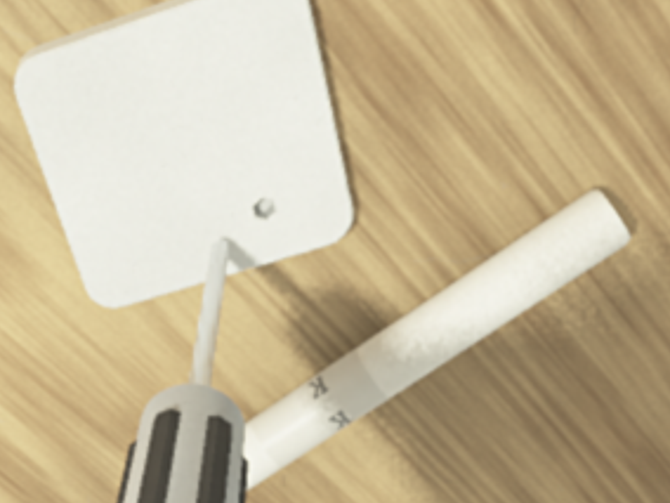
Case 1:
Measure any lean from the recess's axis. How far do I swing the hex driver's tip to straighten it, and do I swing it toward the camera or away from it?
3°, toward the camera
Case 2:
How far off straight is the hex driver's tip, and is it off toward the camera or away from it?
3°, away from the camera
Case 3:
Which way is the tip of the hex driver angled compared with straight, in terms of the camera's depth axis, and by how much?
Away from the camera, 3°
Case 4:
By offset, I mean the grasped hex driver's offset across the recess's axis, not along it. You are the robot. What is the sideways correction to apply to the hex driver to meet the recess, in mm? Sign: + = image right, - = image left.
+8 mm
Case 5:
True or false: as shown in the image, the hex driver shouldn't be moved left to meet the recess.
True
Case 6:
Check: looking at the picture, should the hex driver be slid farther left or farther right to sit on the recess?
Farther right
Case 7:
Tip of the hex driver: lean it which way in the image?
Left
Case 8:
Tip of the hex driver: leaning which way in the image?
Right
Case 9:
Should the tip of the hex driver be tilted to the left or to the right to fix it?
The tip should be tilted to the left.
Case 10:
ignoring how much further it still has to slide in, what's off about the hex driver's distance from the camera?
it's too far
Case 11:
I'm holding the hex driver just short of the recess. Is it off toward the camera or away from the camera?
It's off away from the camera.
